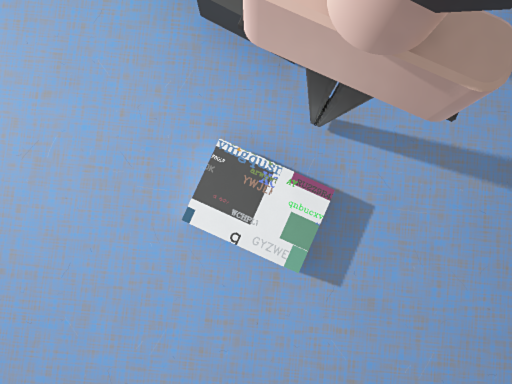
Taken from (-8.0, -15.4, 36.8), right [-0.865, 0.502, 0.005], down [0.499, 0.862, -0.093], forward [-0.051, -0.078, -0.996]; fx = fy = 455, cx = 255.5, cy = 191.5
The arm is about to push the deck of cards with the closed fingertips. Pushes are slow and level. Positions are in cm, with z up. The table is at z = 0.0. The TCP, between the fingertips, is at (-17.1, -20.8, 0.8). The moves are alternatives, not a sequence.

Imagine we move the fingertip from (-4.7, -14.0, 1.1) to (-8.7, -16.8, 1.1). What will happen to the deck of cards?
It slides along with almost no turn.

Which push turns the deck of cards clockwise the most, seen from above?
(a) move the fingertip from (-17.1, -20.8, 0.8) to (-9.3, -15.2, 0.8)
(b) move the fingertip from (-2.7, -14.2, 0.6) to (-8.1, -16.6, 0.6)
(a)

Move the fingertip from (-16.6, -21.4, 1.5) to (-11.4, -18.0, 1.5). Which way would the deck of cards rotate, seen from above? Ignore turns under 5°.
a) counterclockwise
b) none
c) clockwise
b
